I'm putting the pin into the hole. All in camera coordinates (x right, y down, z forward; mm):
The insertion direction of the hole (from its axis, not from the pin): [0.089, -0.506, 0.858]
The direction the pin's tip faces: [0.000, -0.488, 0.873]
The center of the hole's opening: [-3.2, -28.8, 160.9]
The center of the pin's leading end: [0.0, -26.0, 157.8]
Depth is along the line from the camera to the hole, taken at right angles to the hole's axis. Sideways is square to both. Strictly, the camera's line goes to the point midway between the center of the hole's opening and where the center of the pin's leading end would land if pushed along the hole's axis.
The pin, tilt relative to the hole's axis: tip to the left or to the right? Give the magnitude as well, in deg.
Left, 5°

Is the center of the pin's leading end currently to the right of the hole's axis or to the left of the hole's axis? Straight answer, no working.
Right

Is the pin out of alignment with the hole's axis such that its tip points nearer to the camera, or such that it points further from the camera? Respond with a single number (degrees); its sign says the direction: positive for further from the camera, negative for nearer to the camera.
3
